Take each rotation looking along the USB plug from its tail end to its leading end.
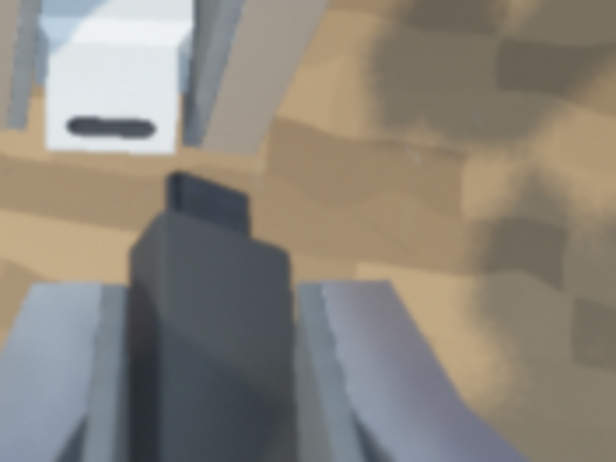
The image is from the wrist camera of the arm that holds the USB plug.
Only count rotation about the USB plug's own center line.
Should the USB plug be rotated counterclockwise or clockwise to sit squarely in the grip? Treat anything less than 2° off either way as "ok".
counterclockwise
